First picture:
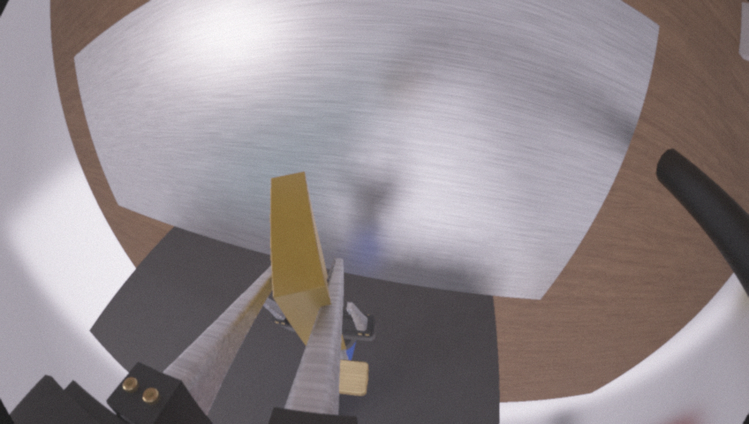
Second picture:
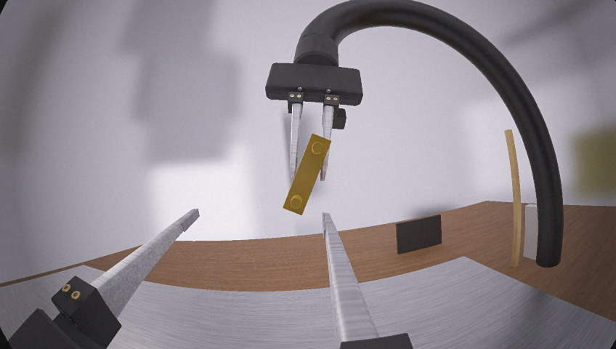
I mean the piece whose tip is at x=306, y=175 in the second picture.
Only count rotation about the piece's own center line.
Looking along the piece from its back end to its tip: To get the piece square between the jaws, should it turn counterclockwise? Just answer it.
no
